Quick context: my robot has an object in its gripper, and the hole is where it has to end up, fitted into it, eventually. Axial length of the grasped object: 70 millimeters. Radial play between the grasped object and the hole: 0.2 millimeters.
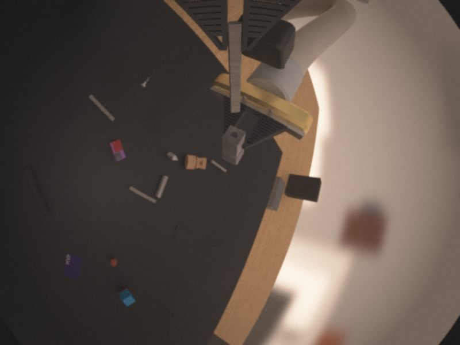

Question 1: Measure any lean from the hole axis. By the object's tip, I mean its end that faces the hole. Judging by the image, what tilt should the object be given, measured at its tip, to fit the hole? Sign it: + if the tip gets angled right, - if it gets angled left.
-2°

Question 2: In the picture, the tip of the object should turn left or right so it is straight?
left

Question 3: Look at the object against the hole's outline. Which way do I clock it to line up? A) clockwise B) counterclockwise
A

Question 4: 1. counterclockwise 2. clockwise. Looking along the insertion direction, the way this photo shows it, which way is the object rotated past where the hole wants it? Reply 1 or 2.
1

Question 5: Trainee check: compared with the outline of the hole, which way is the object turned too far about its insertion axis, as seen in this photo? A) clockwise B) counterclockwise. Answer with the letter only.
B
